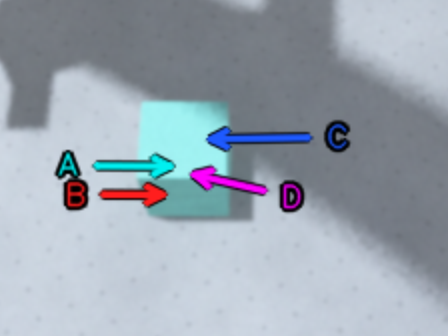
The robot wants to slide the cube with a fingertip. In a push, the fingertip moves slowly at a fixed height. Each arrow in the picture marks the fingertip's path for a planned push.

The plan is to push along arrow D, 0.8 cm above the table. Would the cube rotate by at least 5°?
No.
